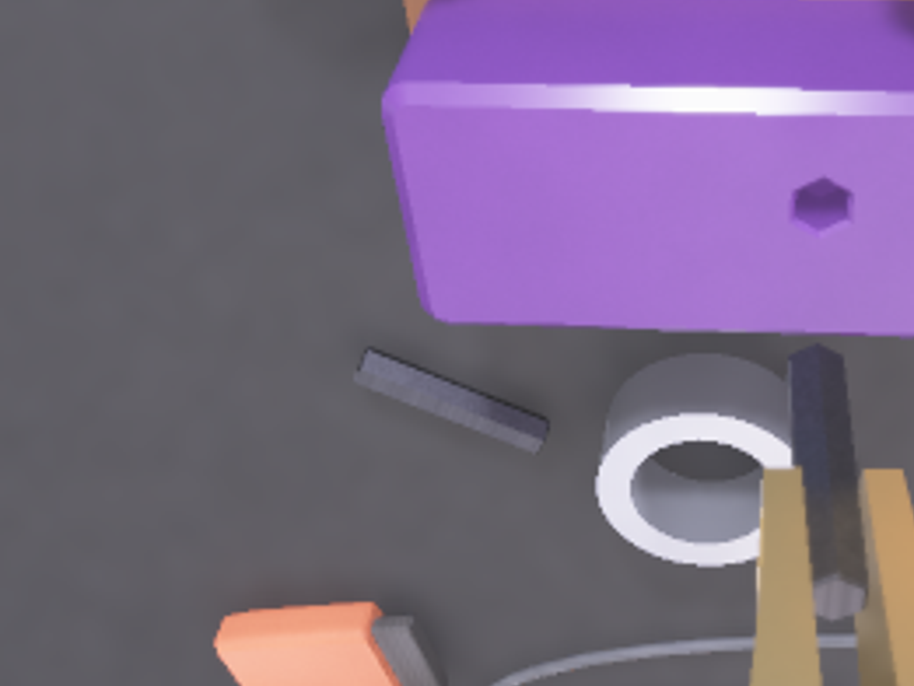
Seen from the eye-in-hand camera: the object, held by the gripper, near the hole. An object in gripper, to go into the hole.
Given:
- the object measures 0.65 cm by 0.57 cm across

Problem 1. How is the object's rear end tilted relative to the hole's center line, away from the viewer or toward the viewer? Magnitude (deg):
away, 1°

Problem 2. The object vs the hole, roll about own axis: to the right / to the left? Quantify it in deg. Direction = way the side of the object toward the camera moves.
right, 1°

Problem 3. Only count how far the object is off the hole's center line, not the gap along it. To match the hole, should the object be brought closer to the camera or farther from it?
Closer

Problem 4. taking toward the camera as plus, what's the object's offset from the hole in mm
-2 mm

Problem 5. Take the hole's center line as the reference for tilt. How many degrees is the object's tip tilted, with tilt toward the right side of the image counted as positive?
-3°
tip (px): (814, 365)
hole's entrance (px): (821, 208)
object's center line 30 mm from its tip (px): (834, 586)
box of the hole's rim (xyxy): [794, 183, 848, 232]
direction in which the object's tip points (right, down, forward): [0.00, -0.74, 0.68]
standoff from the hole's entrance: 2.6 cm
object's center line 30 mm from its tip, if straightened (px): (815, 583)
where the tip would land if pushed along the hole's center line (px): (813, 225)
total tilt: 3°
